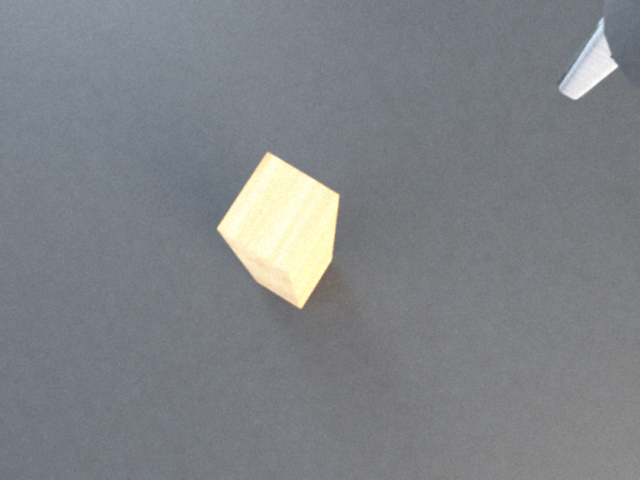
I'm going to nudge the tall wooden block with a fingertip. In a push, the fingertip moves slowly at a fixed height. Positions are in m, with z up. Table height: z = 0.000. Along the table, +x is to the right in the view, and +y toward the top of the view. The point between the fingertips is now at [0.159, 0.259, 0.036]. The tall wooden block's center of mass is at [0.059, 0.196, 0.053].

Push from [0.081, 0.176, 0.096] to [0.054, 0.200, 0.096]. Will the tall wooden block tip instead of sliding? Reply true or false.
true
